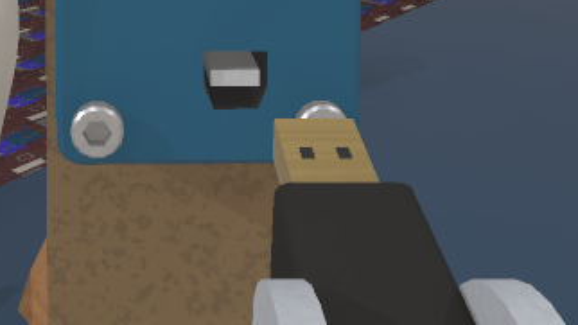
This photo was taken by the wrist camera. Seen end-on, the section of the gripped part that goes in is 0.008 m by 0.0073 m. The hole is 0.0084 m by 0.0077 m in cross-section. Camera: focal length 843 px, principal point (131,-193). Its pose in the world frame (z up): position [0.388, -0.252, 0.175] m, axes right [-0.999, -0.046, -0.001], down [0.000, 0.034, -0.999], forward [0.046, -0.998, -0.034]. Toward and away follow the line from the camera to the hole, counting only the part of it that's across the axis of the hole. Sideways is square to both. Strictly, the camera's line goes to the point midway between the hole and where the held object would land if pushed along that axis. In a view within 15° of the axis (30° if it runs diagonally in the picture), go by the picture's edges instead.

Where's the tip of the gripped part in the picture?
(311,148)
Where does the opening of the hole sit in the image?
(235,80)
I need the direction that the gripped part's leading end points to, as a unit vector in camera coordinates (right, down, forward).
[0.00, -0.25, 0.97]
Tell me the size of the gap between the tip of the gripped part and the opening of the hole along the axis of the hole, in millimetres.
23 mm
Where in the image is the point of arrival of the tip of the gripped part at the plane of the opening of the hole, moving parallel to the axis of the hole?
(270,69)
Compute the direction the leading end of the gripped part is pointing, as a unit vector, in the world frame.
[0.04, -0.98, 0.22]
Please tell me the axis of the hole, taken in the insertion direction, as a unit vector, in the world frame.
[0.06, -1.00, 0.00]
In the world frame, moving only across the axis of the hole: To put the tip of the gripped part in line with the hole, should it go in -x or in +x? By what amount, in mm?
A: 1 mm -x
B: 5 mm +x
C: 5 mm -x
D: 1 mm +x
B
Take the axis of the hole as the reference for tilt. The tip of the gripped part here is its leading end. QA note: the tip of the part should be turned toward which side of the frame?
Left
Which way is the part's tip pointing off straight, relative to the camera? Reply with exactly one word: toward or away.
toward
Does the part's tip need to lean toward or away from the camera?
It needs to lean away from the camera.
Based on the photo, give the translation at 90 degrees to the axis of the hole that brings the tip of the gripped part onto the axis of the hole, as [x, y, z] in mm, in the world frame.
[4.6, 0.3, -1.4]
